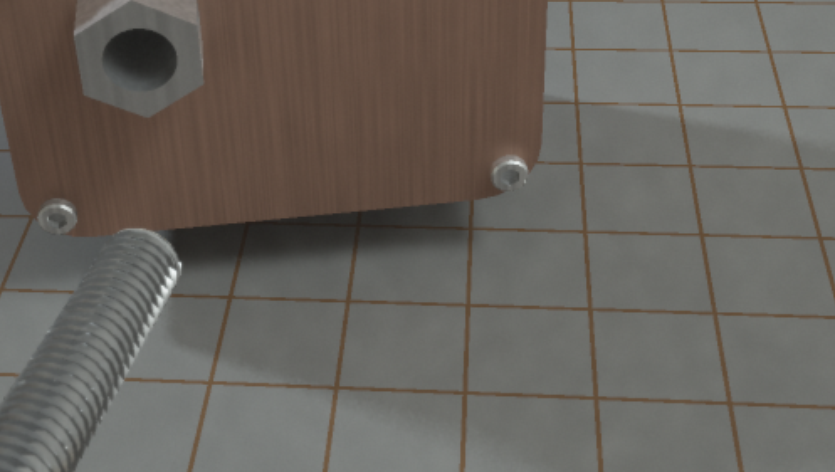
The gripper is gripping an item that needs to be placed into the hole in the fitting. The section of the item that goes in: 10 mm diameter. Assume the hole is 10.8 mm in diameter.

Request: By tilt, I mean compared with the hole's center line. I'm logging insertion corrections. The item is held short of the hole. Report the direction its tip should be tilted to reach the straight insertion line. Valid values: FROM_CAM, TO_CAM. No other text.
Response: TO_CAM
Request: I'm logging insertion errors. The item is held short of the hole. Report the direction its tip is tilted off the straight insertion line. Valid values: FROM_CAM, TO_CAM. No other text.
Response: FROM_CAM
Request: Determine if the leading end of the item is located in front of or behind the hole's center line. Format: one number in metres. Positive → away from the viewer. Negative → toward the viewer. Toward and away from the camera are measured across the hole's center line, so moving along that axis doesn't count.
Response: 0.000
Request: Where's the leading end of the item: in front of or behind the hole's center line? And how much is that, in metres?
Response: 0.000 m
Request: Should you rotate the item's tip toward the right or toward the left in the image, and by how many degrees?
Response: Toward the left, 18°
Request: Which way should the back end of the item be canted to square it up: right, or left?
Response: It should be canted right.
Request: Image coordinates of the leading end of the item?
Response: (142, 261)
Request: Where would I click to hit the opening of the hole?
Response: (139, 60)
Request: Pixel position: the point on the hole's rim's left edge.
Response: (101, 59)
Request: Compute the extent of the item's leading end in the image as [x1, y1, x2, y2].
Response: [104, 226, 181, 295]
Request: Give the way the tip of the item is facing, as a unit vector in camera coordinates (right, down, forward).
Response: [0.22, -0.44, 0.87]
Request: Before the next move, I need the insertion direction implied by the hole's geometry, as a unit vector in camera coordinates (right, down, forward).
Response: [-0.09, -0.55, 0.83]
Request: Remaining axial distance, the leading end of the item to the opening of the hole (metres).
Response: 0.044 m
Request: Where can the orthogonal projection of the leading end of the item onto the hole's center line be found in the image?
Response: (134, 260)
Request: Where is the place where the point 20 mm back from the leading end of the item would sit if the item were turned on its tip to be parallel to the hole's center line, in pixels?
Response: (140, 381)
